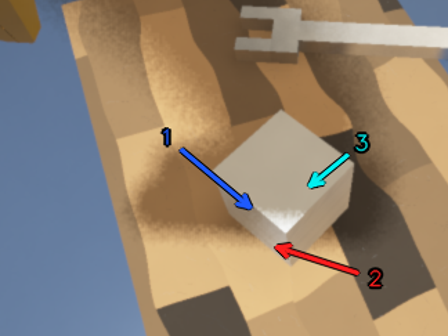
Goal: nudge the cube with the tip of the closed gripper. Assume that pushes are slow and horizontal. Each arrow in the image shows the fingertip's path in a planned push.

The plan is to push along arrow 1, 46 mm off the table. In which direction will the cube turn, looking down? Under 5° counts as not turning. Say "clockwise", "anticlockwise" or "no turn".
anticlockwise
